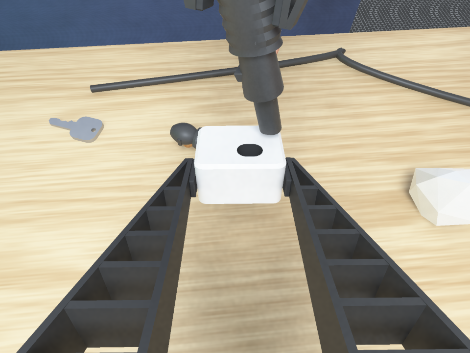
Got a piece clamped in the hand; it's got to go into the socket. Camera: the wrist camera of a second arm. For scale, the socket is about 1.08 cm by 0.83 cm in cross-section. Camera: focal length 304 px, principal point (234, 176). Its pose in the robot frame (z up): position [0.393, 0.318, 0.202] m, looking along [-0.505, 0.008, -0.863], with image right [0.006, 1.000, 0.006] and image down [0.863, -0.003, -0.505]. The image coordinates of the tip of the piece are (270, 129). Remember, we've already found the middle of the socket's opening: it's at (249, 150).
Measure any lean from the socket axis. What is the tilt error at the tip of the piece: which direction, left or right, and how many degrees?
Right, 12°
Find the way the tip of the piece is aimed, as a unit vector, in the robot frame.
[0.17, 0.23, -0.96]
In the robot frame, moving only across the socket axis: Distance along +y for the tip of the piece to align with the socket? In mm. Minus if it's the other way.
-9
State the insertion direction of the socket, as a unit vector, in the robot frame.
[0.27, 0.01, -0.96]
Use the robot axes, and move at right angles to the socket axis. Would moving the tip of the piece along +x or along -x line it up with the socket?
+x
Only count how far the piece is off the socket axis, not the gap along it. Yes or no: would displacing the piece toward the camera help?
Yes
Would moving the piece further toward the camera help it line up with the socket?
Yes
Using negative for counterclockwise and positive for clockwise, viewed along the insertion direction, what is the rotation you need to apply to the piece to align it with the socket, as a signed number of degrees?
-21°
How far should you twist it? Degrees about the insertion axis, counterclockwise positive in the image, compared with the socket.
+21
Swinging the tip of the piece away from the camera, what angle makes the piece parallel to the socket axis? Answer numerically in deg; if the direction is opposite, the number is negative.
-7
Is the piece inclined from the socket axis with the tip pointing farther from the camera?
yes
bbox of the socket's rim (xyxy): [236, 143, 262, 156]
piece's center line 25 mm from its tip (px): (261, 78)
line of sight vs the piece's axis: 48°
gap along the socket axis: 4 mm
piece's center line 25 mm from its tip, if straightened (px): (275, 73)
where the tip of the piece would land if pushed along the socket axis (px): (270, 136)
